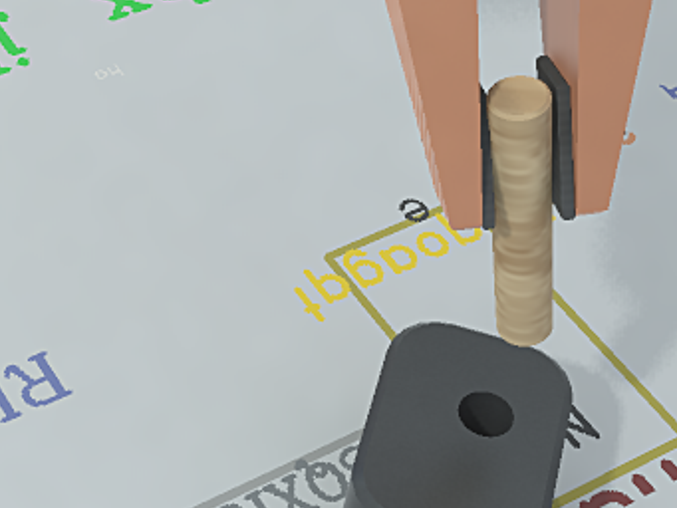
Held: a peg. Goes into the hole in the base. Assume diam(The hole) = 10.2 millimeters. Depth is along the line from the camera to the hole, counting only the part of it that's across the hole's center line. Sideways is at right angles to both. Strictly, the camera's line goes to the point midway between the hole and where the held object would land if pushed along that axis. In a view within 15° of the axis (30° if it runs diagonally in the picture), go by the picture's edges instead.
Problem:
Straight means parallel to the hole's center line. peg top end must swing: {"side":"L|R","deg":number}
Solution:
{"side":"R","deg":12}

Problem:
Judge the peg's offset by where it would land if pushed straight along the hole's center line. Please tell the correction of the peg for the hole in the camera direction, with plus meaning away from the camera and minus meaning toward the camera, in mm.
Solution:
-3.8 mm

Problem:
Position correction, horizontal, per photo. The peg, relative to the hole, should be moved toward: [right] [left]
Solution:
Left

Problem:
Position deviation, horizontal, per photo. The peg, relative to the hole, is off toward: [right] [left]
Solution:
Right

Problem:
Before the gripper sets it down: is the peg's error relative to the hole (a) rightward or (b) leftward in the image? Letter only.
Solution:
a
